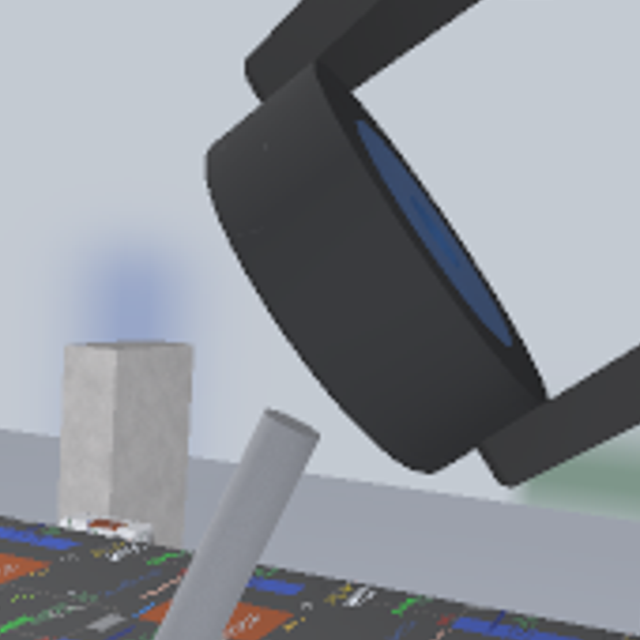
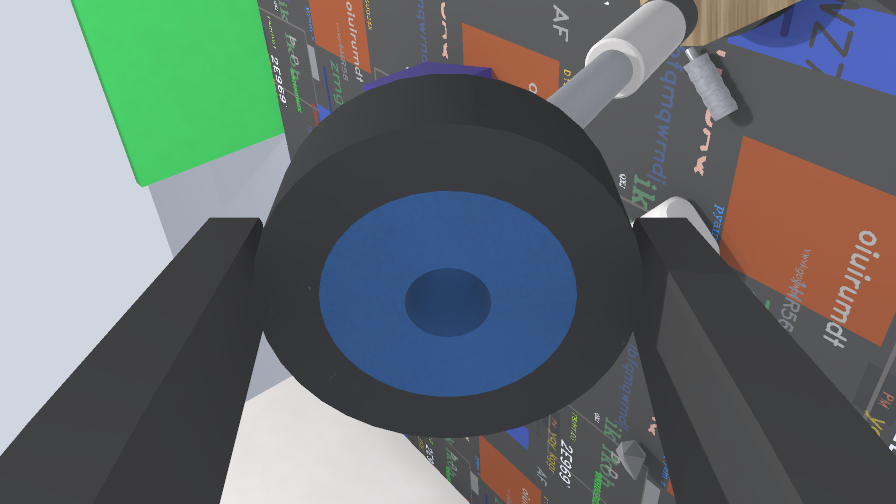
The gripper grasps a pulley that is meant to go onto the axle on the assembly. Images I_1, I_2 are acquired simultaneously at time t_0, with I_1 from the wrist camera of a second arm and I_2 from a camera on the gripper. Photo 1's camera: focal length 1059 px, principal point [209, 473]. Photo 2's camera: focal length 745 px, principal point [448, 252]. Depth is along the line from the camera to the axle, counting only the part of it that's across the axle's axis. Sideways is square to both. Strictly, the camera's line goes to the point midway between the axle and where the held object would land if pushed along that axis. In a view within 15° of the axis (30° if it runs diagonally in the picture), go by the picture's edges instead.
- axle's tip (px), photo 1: [292, 423]
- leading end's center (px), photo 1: [326, 310]
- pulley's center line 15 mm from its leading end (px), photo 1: [417, 245]
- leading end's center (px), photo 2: [447, 235]
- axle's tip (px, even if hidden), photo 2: [505, 170]
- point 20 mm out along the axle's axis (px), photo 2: [446, 224]
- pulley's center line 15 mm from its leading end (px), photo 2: [447, 291]
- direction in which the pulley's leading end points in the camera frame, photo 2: [0.00, -0.55, 0.83]
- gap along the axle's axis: 17 mm
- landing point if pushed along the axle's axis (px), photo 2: [496, 189]
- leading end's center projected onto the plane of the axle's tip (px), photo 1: [273, 419]
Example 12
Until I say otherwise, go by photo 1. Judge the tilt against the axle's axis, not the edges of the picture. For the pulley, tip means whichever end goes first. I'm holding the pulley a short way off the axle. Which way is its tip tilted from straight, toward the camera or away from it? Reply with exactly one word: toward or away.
away
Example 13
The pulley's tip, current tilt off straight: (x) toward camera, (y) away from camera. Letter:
y
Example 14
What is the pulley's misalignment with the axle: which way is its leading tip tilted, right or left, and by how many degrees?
Left, 29 degrees
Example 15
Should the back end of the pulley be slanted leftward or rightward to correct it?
It should be slanted leftward.
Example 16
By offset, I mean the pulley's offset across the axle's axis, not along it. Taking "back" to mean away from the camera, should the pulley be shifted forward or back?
back
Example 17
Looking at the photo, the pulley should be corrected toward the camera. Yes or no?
No
